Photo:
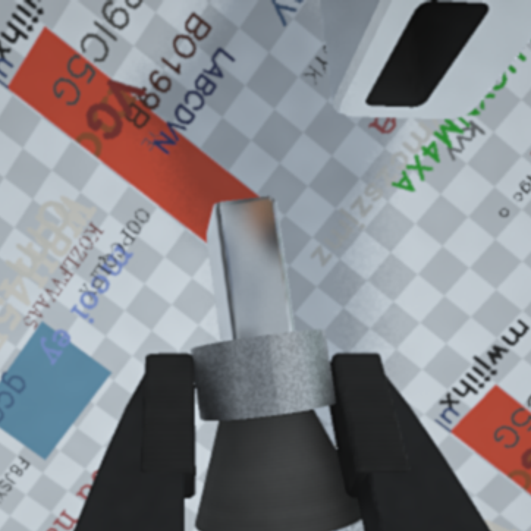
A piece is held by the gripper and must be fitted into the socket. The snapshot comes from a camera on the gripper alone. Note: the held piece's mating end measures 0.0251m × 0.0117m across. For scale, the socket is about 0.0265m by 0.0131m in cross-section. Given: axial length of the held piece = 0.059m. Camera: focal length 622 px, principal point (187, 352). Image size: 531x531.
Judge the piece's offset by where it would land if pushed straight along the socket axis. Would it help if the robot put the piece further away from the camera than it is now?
No

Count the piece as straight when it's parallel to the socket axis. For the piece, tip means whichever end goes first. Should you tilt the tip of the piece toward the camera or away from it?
away

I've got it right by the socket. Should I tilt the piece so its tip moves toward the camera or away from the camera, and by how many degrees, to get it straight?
Tip away from the camera, 15°

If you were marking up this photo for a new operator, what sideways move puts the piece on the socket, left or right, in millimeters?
Right, 37.6 mm

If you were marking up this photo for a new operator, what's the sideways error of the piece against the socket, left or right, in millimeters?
Left, 37.6 mm
